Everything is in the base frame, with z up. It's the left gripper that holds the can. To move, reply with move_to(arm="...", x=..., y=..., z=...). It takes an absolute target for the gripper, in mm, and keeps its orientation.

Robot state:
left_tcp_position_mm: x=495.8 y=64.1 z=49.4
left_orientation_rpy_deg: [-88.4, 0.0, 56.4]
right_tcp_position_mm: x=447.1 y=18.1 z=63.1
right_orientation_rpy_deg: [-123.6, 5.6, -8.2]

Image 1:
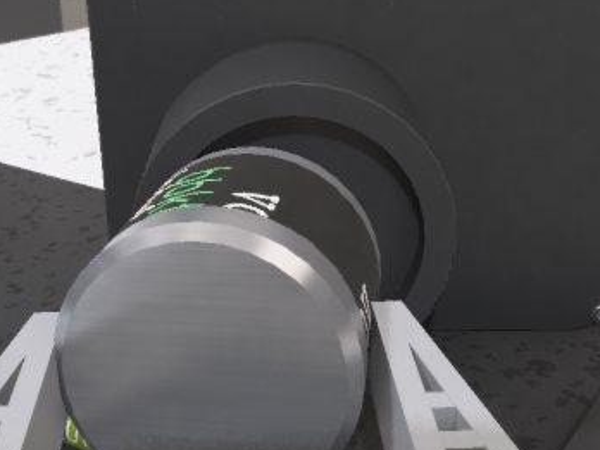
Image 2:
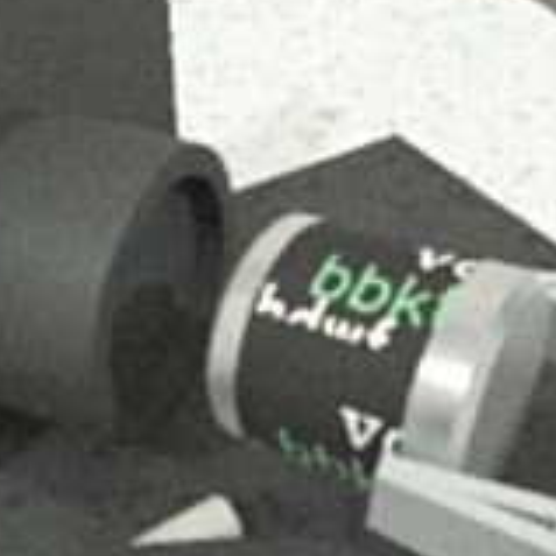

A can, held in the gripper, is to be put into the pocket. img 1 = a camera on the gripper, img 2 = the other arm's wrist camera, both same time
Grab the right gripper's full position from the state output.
x=447.1 y=18.1 z=63.1
